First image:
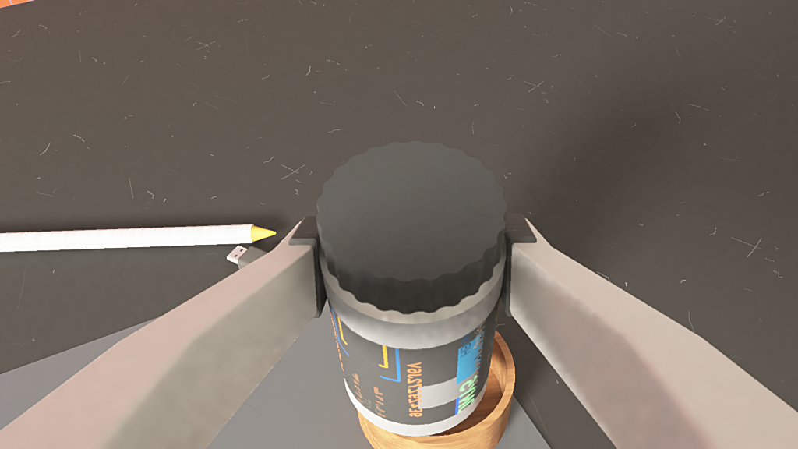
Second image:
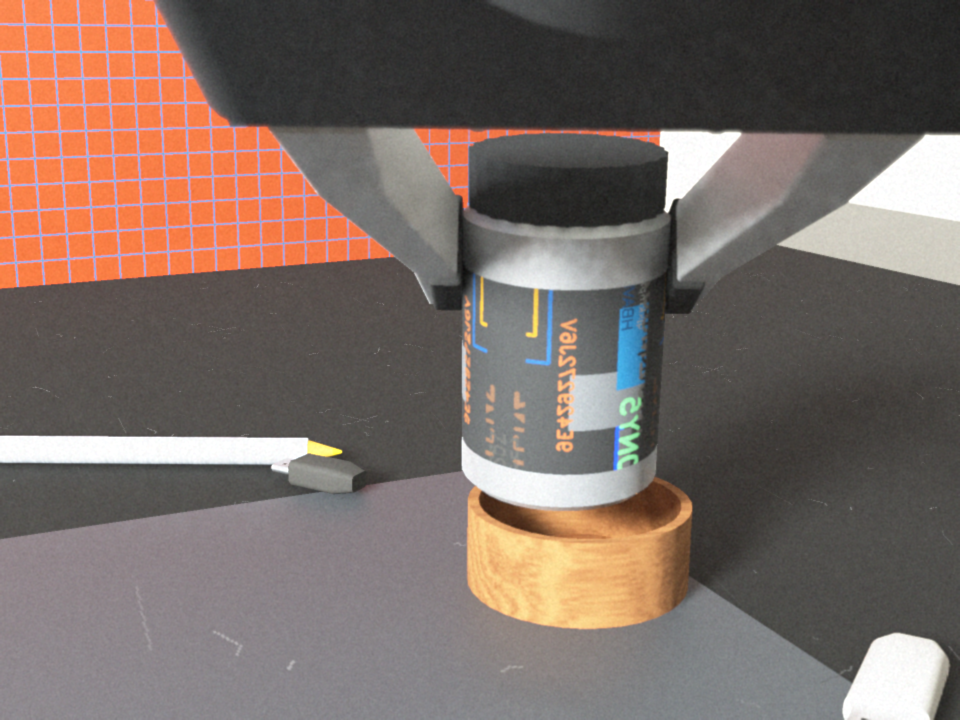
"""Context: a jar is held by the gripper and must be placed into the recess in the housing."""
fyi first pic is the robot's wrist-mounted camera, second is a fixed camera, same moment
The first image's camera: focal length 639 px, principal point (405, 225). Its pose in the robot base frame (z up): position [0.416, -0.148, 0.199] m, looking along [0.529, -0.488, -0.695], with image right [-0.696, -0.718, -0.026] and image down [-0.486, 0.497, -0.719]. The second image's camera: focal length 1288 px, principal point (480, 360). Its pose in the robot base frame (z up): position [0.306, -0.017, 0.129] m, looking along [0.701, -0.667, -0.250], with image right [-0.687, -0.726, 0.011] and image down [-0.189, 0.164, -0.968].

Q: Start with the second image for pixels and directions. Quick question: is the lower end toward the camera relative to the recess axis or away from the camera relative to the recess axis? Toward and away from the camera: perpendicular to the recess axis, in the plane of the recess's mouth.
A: Toward

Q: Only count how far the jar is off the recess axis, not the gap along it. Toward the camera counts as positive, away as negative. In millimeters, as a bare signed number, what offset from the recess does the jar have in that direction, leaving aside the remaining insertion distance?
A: 6.8

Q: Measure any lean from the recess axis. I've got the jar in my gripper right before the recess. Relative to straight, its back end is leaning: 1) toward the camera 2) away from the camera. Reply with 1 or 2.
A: 1

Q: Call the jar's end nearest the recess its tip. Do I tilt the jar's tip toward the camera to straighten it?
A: Yes.

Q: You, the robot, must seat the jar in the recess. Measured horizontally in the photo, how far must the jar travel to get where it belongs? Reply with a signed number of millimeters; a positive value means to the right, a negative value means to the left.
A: +5.2 mm

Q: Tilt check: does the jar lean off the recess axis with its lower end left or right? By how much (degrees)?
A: 0°

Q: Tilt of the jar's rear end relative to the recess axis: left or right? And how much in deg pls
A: 0°

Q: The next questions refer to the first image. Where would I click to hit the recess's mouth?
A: (433, 367)

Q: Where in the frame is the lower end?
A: (416, 369)

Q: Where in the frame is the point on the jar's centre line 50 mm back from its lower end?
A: (413, 271)

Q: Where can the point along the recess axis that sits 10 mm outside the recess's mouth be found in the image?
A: (433, 350)

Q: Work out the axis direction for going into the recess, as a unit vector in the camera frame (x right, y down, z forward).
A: [0.03, 0.72, 0.69]

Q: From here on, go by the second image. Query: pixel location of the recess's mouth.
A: (579, 500)

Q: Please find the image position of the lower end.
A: (558, 472)

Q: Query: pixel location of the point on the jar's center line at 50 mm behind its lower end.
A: (564, 262)

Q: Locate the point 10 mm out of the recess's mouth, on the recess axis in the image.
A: (580, 460)

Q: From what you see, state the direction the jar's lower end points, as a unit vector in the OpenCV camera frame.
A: [-0.01, 0.94, 0.33]

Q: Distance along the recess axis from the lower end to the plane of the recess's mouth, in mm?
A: 9.2 mm

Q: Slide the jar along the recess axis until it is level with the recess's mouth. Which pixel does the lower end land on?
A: (557, 509)

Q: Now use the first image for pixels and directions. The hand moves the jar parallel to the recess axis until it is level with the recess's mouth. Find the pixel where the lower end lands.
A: (416, 385)
